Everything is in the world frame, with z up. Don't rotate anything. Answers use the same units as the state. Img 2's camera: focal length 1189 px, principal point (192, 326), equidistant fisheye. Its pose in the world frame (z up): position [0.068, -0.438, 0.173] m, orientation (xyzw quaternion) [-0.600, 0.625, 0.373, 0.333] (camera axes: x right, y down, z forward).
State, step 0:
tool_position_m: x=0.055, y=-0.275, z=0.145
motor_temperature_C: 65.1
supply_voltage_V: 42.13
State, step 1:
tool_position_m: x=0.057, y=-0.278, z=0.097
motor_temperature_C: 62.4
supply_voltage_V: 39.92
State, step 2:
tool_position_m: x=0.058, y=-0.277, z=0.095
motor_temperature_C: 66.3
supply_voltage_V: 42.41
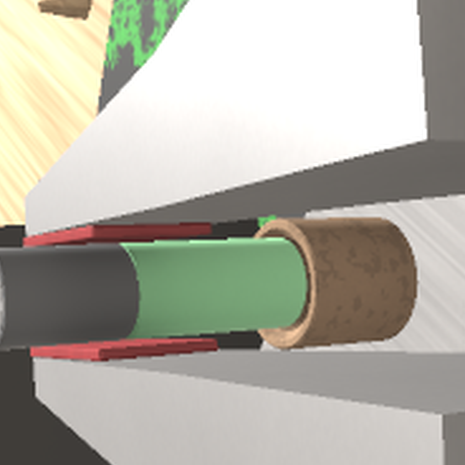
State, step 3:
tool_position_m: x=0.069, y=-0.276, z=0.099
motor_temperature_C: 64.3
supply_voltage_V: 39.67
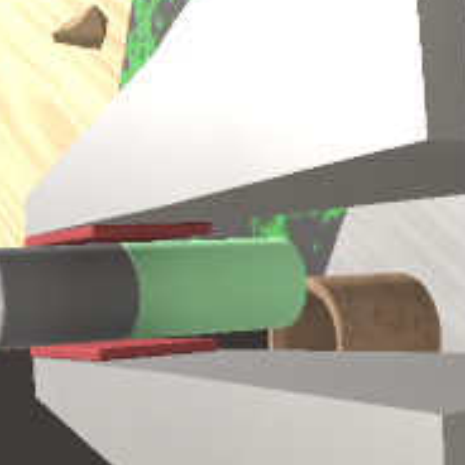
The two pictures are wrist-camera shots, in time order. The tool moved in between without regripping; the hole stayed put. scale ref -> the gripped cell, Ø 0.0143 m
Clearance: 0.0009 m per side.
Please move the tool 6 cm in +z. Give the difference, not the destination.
x=0.000, y=0.000, z=0.060
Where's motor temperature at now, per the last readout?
64.3 C
